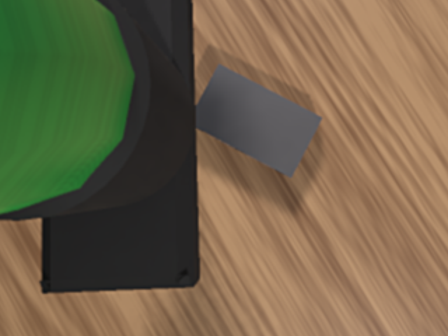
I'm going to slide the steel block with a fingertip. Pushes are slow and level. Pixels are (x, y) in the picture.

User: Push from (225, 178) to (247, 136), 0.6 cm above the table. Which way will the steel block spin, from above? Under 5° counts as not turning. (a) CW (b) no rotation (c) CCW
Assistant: b
